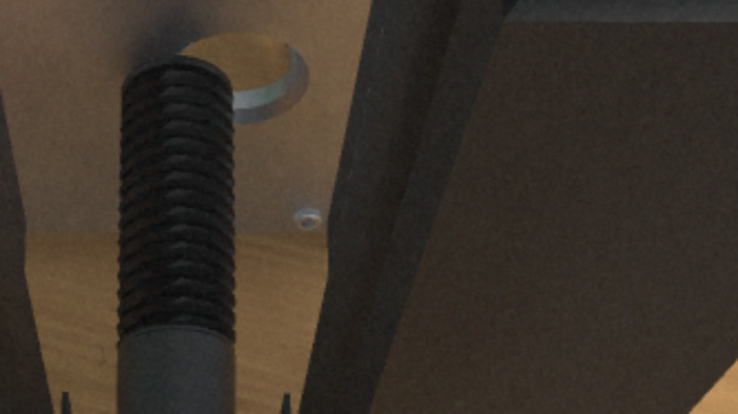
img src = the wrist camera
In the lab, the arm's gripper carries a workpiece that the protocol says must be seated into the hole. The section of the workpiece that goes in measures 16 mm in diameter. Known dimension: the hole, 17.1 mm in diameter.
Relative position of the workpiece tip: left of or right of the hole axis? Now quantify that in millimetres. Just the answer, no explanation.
Left, 8.3 mm

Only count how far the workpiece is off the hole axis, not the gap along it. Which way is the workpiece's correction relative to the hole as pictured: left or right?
Right
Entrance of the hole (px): (236, 81)
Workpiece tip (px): (177, 89)
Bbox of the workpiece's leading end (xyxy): [125, 55, 229, 120]
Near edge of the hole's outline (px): (238, 40)
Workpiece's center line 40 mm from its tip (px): (176, 353)
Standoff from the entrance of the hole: 1.6 mm
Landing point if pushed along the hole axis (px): (177, 79)
